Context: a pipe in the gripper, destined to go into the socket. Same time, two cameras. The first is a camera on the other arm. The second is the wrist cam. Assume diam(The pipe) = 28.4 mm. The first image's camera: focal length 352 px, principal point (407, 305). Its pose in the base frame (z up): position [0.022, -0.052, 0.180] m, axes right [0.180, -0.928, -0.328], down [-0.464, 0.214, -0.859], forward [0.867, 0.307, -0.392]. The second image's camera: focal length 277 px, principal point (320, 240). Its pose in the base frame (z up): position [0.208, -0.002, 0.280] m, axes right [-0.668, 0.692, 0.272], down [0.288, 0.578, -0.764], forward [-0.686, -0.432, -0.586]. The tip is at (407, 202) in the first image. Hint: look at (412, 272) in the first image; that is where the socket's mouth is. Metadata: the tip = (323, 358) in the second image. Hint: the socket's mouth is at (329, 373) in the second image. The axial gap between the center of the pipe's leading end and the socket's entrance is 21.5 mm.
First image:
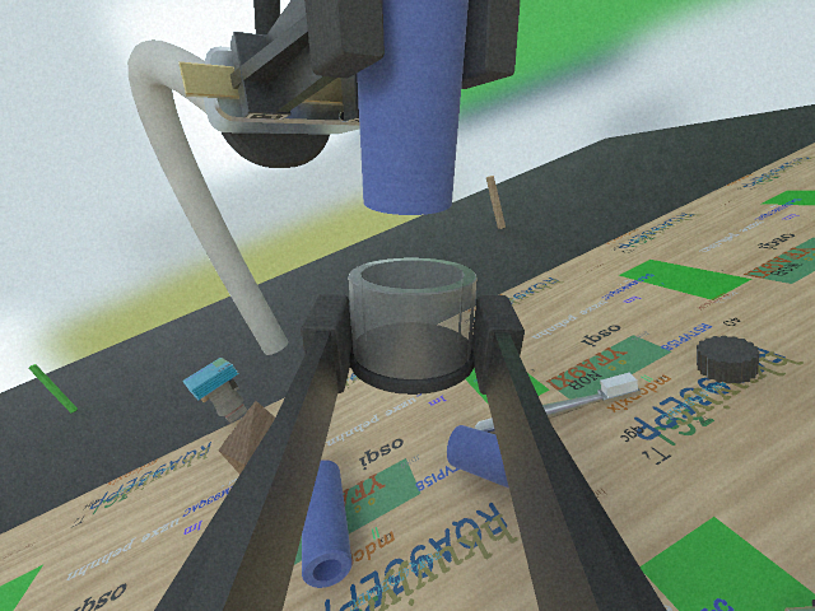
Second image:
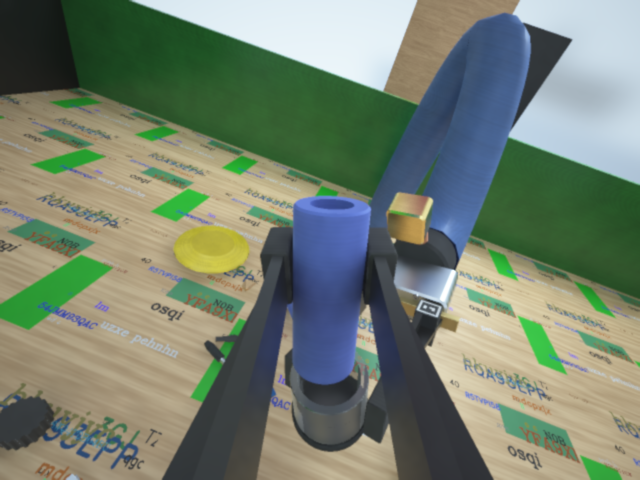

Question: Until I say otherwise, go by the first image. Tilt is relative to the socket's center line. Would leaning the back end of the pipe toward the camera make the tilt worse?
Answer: Yes
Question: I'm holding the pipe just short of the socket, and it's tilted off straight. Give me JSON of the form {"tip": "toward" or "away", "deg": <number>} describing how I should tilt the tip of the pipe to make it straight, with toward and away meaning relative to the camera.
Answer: {"tip": "toward", "deg": 9.9}
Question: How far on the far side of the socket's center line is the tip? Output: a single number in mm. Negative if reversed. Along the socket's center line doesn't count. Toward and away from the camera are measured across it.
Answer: 7.1
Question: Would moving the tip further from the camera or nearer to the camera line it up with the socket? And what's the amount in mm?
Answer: nearer, 7.1 mm
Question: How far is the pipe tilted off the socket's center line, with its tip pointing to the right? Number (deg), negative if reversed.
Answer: -1.0
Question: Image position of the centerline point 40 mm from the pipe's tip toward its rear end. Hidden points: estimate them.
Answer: (410, 48)
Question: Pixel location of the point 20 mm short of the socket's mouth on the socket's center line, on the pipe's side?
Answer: (412, 209)
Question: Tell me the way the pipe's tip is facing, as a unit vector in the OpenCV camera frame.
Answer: [-0.02, 0.85, 0.52]
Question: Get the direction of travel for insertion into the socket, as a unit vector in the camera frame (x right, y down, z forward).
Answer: [0.00, 0.93, 0.36]
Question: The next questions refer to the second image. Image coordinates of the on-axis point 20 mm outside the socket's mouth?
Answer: (328, 347)
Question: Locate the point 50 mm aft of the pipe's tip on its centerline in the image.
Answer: (328, 260)
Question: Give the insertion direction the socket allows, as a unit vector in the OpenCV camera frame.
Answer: [0.04, 0.87, 0.50]
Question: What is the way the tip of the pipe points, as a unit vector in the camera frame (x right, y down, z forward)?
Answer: [-0.04, 0.93, 0.36]
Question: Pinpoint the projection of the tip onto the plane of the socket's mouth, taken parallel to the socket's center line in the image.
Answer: (324, 386)
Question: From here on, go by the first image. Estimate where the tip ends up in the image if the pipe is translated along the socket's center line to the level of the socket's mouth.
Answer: (407, 266)
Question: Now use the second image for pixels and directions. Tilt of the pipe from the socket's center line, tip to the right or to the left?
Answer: left
